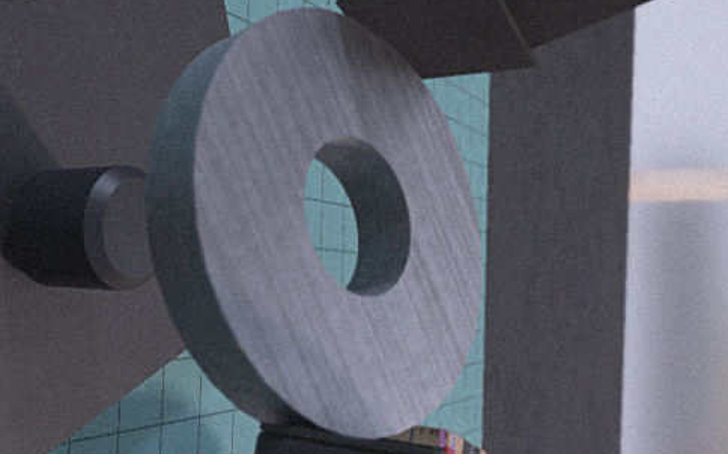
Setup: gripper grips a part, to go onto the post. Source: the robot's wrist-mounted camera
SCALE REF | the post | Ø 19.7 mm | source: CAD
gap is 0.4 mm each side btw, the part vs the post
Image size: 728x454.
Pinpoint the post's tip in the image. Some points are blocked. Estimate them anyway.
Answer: (137, 228)
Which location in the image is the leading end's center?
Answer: (308, 228)
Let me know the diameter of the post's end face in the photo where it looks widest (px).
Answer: 101
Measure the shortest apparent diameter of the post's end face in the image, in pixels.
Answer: 67
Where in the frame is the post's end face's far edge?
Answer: (169, 228)
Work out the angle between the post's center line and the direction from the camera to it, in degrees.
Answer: 49
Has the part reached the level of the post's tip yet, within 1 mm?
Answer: No
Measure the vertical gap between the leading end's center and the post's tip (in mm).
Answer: 30.1
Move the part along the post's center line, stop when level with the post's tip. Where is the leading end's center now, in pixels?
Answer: (137, 228)
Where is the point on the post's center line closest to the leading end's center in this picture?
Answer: (308, 228)
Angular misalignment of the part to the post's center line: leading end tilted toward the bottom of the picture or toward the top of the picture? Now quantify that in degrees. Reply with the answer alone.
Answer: 10° down
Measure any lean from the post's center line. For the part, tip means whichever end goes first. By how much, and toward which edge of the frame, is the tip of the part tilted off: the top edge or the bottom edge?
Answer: 10° toward the bottom edge
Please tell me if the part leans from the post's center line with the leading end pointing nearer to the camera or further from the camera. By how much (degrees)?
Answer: 12° further
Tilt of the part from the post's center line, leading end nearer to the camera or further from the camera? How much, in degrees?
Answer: 12° further
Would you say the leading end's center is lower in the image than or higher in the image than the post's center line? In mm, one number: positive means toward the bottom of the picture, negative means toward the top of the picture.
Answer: 0.0
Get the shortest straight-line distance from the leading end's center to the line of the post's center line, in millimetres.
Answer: 0.0
